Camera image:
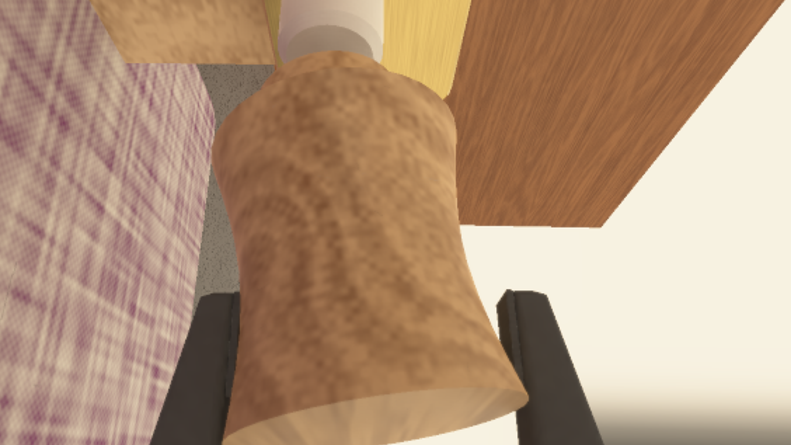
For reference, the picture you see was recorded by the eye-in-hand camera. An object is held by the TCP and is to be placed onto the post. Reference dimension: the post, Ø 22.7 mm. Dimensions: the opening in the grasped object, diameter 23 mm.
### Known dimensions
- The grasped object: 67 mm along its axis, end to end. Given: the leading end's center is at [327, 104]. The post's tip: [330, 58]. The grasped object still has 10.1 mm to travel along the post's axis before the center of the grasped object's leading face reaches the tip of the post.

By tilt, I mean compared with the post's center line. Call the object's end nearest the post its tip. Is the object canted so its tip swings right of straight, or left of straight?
Left
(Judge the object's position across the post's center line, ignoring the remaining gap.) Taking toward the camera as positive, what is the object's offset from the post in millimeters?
-2.5 mm
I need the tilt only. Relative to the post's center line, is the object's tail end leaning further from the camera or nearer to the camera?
nearer
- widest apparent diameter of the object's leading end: 141 px
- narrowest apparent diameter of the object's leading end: 98 px
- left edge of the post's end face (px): [286, 54]
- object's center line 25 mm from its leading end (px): [342, 205]
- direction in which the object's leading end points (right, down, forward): [-0.14, -0.90, 0.41]
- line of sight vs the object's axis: 49 deg
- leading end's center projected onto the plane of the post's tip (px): [329, 66]
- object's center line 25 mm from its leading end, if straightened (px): [322, 210]
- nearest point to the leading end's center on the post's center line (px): [327, 97]
